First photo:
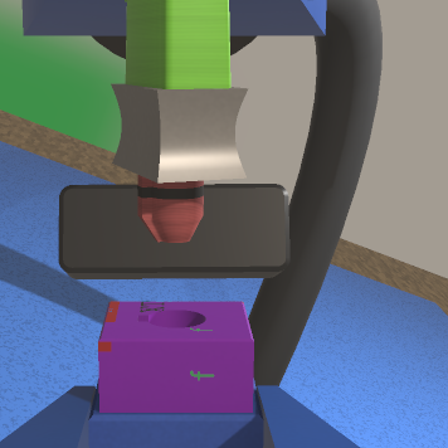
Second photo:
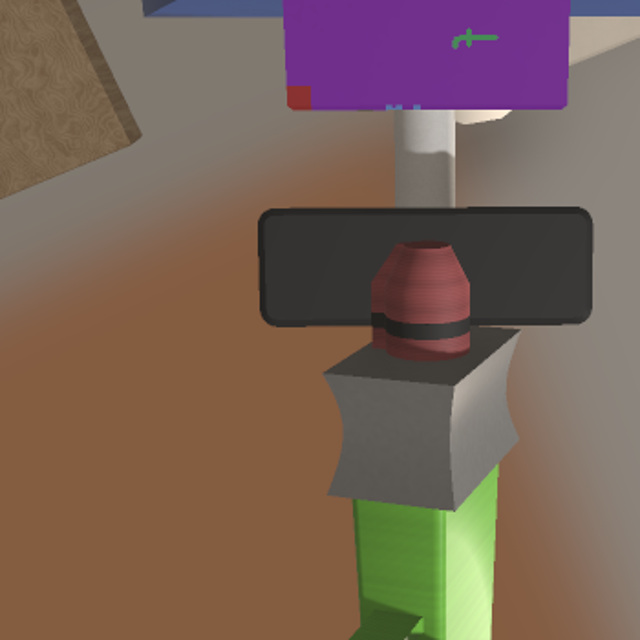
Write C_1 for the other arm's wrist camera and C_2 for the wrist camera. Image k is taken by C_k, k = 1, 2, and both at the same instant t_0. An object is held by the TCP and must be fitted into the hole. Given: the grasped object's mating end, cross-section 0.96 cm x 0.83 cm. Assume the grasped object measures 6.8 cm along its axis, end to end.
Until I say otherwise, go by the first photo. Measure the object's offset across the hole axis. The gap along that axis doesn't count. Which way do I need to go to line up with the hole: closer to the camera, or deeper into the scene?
Deeper into the scene.
